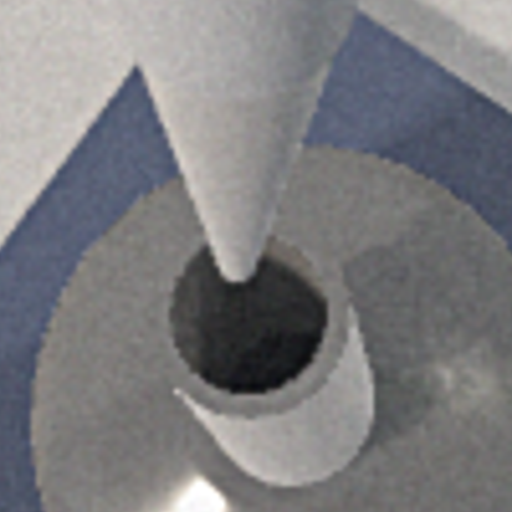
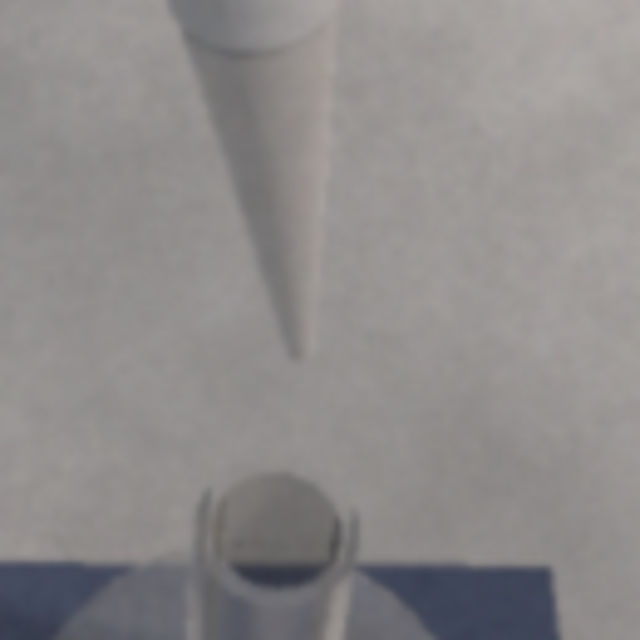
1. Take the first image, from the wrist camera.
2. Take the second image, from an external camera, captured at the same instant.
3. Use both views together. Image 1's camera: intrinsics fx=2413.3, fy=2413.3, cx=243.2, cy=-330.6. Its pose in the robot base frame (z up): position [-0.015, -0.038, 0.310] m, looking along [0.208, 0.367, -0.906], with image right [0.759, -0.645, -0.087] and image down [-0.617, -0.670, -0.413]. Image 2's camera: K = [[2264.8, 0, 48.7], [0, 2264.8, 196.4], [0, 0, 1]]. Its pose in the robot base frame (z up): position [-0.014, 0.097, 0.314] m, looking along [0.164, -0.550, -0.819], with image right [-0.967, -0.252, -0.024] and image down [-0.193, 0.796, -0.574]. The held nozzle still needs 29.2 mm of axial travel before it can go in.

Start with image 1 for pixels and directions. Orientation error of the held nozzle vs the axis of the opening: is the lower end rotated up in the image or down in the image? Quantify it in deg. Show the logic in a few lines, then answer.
Lower end at (237, 265)
30 mm back along its center line: (236, 111)
If it were straight, that would be at (189, 163)
The difference has a component of 52.5 px up in the image
At about 17.63 px/mm, that's 52.5 / 17.63 = 3.0 mm
Its top leans asin(3.0 / 30) = 6° that way, so its lower end points down in the image
Answer: down, 6°
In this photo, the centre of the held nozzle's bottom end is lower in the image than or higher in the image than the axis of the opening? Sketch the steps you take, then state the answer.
Lower end at (237, 265), opening at (248, 313)
Gap along the axis ≈ 29.2 mm
Pushed straight in, it lands at (270, 335)
Its miss has a component of 23.2 px down in the image
Scale that way ≈ 13.06 px/mm
Offset = 23.2 / 13.06 = 1.8 mm
Answer: lower
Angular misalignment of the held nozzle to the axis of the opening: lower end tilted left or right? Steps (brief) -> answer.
Lower end at (237, 265)
30 mm back along its center line: (236, 111)
If it were straight, that would be at (189, 163)
The difference has a component of 46.1 px right
At about 17.72 px/mm, that's 46.1 / 17.72 = 2.6 mm
Its top leans asin(2.6 / 30) = 5° that way, so its lower end points left
Answer: left
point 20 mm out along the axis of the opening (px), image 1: (224, 264)
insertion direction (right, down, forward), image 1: [0.09, 0.41, 0.91]
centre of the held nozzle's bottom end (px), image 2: (300, 351)
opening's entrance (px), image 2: (277, 530)
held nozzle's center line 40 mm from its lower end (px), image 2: (263, 60)
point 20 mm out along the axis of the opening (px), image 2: (290, 428)
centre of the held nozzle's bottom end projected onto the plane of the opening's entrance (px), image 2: (280, 507)
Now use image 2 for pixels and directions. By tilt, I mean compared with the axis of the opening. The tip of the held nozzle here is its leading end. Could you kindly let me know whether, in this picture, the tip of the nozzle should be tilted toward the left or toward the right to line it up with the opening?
The tip should be tilted toward the left.
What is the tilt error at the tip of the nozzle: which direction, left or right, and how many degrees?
Right, 8°
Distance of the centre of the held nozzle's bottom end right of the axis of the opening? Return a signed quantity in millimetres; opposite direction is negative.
0.0
